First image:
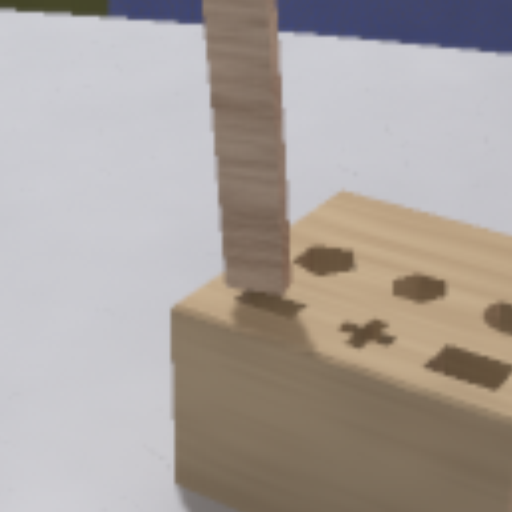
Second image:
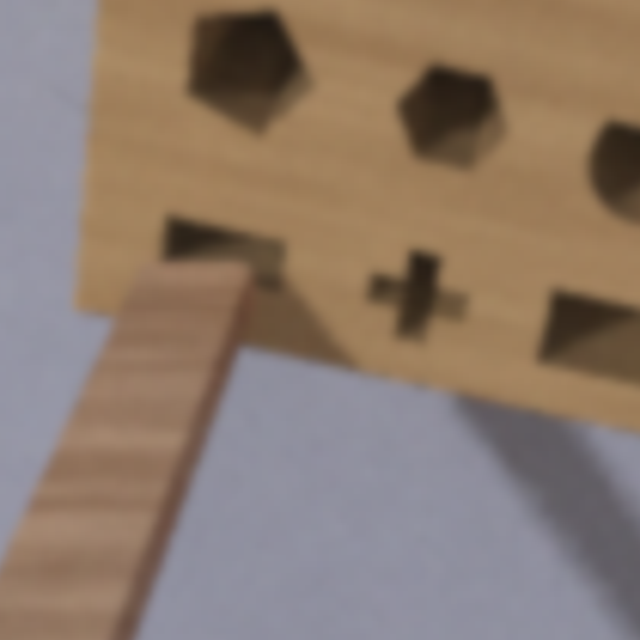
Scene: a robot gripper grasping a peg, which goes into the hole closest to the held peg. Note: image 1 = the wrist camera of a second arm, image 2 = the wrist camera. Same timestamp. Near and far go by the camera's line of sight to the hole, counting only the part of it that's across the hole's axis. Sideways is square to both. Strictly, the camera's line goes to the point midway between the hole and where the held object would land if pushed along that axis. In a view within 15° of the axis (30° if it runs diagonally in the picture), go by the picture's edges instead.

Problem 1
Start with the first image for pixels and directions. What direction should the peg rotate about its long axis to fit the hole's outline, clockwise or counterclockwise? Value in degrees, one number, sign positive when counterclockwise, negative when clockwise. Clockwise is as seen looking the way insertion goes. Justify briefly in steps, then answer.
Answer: Across its leading end, its midline runs from [232, 282] to [285, 291]
Matched to the hole, that would run from [235, 279] to [282, 294]
So it's rolled about 13° counterclockwise
Answer: -13
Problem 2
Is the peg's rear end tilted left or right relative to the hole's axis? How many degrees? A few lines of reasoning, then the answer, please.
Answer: Leading end at [258, 286]
50 mm back along its center line: [241, 37]
If it were straight, that would be at [255, 28]
The difference has a component of 13.3 px left
At about 5.84 px/mm, that's 13.3 / 5.84 = 2.3 mm
Its rear end leans asin(2.3 / 50) = 3° that way, so its leading end points right
Answer: left, 3°
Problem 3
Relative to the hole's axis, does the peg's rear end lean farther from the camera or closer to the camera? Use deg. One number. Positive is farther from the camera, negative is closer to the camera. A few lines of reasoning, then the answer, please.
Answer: Leading end at [258, 286]
50 mm back along its center line: [241, 37]
If it were straight, that would be at [255, 28]
The difference has a component of 7.5 px closer to the camera
At about 1.79 px/mm, that's 7.5 / 1.79 = 4.2 mm
Its rear end leans asin(4.2 / 50) = 5° that way, so its leading end points farther from the camera
Answer: -5
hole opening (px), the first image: [270, 302]
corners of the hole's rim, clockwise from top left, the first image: [232, 299], [250, 287], [307, 305], [290, 318]
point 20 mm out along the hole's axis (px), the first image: [269, 205]
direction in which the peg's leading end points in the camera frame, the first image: [0.13, 0.85, 0.50]
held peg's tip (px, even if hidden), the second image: [201, 279]
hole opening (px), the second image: [223, 253]
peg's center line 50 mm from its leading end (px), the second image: [77, 577]
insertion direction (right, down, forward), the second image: [0.02, -0.56, 0.83]
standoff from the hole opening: 3.7 mm
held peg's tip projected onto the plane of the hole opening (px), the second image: [208, 265]
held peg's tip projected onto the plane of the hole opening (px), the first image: [258, 304]
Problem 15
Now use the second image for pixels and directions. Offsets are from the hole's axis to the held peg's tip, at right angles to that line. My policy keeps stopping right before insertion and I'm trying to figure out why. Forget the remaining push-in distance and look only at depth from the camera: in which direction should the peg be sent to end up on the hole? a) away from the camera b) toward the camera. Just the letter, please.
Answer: b
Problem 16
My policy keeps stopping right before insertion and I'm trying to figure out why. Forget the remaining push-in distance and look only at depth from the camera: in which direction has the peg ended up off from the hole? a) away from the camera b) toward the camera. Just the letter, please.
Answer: a
